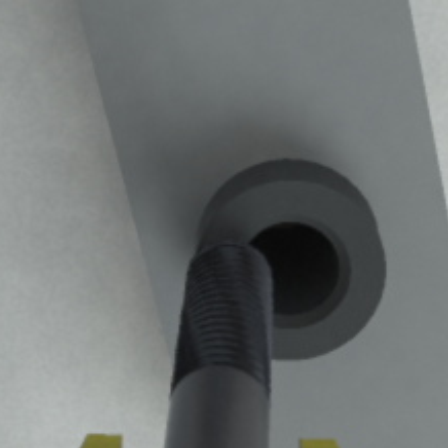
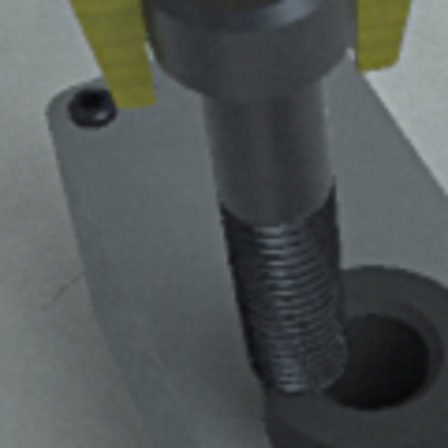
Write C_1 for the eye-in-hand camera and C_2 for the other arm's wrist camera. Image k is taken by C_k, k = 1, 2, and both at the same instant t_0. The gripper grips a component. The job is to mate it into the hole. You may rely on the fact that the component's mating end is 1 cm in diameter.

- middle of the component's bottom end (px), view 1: [229, 277]
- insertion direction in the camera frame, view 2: [0.06, 0.69, 0.72]
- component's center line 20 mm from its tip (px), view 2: [282, 234]
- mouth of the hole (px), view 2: [370, 353]
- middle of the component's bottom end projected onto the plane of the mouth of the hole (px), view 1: [229, 270]
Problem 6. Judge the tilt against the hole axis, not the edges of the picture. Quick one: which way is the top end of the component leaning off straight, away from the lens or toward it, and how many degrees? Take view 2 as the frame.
Toward the lens, 7°
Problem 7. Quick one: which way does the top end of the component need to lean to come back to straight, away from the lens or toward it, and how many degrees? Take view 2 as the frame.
Away from the lens, 7°
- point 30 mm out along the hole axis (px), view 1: [300, 381]
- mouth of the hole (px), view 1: [290, 272]
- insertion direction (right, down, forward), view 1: [0.01, -0.35, 0.94]
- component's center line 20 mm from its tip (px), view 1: [222, 366]
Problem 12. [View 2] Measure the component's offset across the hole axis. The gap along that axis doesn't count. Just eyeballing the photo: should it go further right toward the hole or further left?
It should go further right.
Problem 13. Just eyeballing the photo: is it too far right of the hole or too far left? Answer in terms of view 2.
It's too far left.
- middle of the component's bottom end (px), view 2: [298, 352]
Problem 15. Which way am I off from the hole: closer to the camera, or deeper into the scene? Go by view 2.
Closer to the camera.
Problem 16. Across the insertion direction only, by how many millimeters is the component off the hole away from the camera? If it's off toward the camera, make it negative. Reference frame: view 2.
-1 mm
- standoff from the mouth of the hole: 2 mm
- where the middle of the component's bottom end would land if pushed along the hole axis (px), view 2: [299, 365]
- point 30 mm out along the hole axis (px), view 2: [358, 137]
